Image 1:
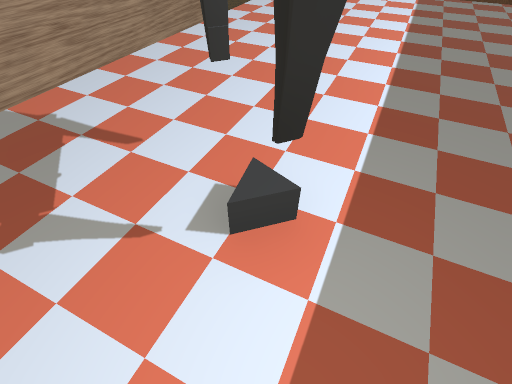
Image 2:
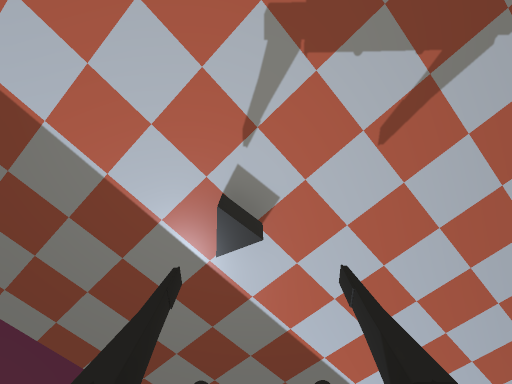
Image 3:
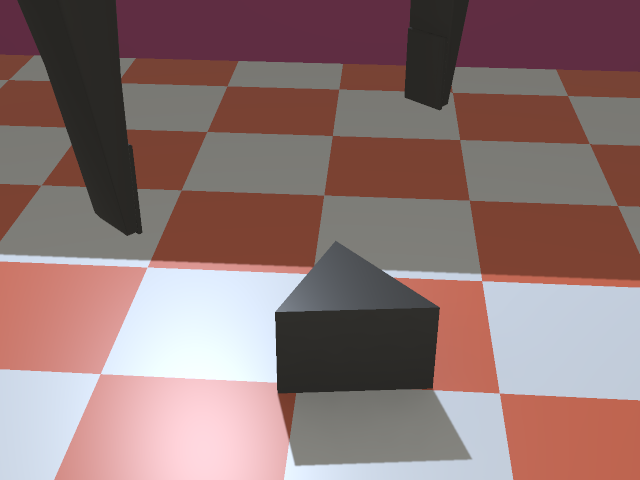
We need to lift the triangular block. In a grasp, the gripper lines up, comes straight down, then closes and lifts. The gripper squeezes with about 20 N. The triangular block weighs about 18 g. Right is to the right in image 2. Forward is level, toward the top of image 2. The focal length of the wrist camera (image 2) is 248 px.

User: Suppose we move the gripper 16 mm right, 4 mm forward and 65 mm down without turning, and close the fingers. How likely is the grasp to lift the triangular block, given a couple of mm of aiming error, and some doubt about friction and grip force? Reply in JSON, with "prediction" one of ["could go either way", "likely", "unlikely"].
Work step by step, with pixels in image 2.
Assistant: Open fingertips: (223, 218) and (334, 217)
Their height above the table: 7 mm
Way in: a finger hits the triangular block at (218, 223).
Answer: {"prediction": "unlikely"}
